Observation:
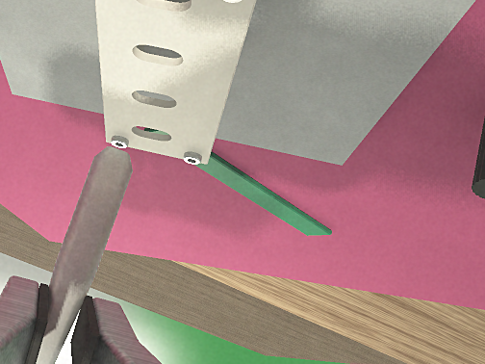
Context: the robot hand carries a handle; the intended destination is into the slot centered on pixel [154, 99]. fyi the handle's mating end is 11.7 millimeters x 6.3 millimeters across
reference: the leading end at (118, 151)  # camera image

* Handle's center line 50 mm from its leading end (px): (58, 316)
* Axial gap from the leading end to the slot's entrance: 21.4 mm
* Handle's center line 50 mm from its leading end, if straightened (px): (70, 320)
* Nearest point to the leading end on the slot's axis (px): (135, 165)
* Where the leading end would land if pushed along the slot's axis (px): (137, 83)
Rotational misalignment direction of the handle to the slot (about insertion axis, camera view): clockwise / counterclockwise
clockwise
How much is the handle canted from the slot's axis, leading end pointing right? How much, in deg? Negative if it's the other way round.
+4
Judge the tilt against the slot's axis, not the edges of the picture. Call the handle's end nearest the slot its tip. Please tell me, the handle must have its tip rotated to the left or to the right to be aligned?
To the left.
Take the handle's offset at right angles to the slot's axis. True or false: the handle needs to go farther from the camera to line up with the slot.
True
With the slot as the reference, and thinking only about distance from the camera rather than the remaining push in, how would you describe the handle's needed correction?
Further from the camera
